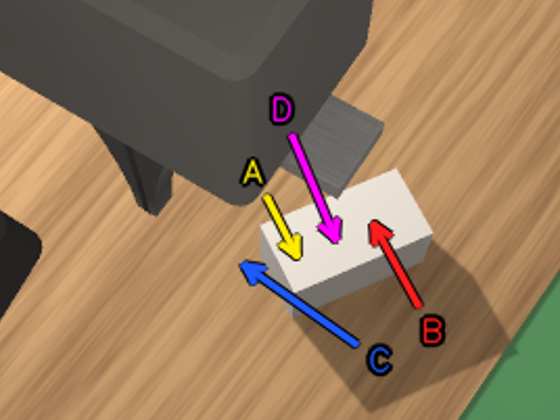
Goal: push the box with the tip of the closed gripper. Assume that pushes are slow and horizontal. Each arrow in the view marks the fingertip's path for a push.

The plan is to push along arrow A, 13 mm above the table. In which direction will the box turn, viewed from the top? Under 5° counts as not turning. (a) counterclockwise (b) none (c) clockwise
a
